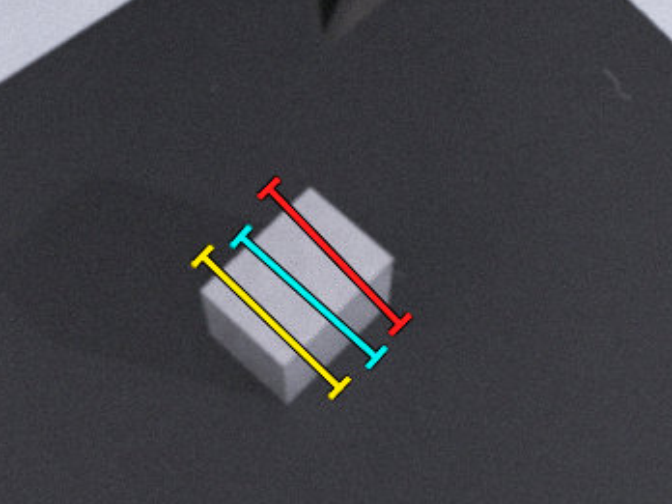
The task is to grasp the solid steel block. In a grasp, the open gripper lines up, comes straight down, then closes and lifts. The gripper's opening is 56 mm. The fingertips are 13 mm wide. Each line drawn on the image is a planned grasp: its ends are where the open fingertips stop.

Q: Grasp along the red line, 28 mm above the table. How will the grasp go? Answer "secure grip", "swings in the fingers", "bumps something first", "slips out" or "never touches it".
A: secure grip
